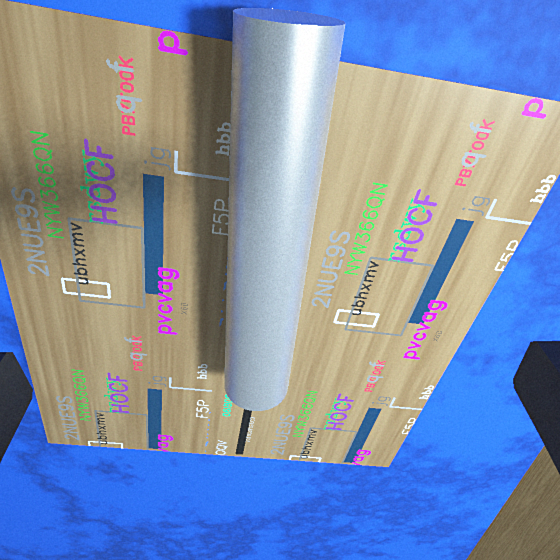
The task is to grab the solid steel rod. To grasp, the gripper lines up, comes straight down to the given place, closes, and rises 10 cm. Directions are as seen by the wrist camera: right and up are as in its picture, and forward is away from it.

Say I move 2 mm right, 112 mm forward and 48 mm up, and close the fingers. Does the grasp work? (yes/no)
no

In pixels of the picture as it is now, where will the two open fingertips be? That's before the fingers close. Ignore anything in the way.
(166, 220) and (397, 217)

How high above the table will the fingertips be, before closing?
24 mm

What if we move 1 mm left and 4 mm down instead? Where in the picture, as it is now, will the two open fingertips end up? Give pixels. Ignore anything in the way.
(20, 390) and (518, 379)

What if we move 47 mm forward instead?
(108, 341) and (442, 334)
